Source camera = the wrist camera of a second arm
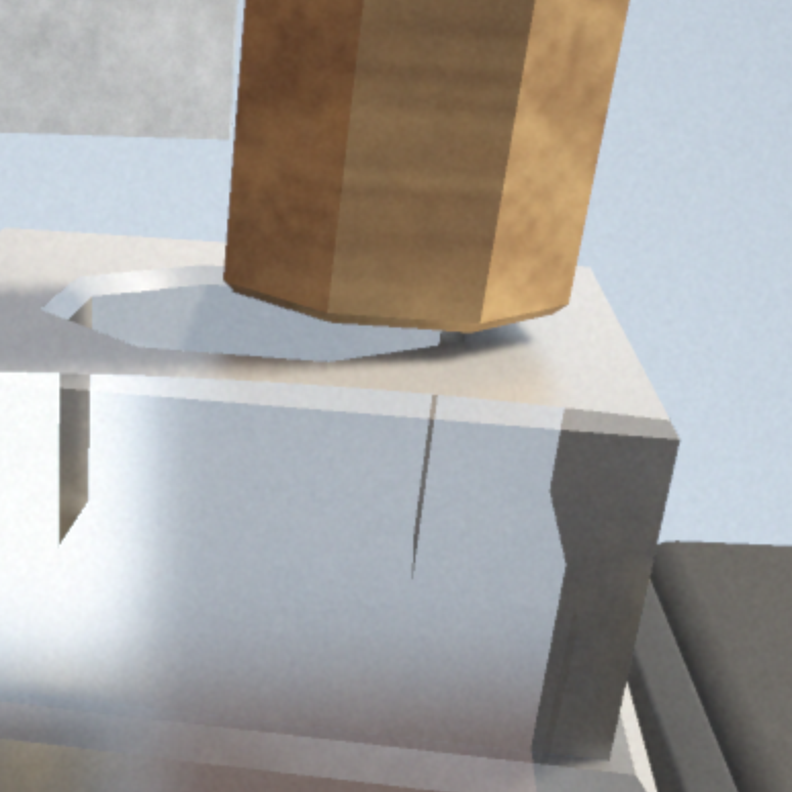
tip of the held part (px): (388, 287)
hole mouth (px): (257, 306)
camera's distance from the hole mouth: 5.1 cm
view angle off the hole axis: 78°
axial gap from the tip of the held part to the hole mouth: 1.0 mm
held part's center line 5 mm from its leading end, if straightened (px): (406, 127)
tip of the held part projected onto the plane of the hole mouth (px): (384, 316)

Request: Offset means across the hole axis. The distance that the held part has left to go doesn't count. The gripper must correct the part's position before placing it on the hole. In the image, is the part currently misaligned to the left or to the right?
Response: To the right

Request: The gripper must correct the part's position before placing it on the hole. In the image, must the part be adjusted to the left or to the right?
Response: To the left

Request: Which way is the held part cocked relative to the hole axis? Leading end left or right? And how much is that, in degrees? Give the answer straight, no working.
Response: 1° left

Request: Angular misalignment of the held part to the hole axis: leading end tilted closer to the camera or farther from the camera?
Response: farther

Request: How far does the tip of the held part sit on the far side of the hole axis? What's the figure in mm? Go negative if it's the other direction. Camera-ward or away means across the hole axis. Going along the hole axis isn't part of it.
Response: -0.3
